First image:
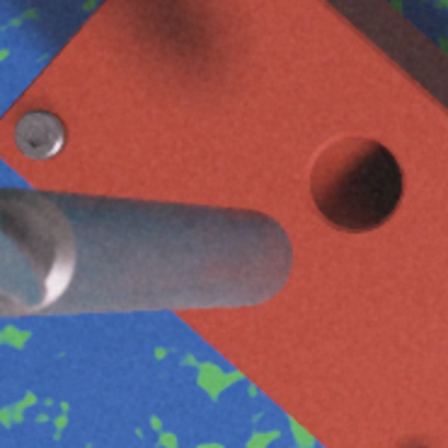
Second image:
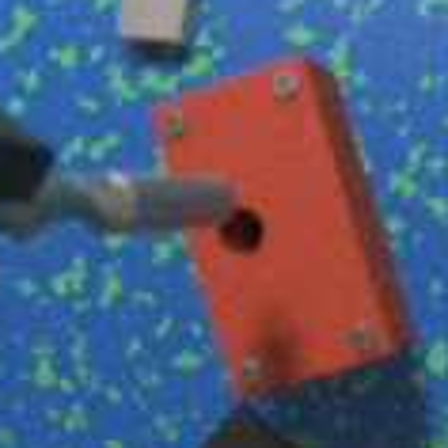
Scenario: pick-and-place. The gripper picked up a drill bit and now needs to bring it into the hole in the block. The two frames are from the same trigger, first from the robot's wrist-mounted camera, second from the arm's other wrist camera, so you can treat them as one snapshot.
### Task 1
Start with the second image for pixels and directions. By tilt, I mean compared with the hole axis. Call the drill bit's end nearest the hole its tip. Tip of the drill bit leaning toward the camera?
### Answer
Yes

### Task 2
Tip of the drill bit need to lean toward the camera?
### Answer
No

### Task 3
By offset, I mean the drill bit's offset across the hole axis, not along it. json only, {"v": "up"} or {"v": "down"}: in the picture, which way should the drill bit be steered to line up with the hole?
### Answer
{"v": "down"}

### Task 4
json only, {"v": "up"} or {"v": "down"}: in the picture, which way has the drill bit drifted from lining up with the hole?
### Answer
{"v": "up"}

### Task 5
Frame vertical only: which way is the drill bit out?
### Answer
Toward the top

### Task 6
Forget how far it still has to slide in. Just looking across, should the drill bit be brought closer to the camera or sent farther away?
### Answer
farther away

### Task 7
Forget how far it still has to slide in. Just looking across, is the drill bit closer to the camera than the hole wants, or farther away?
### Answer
closer
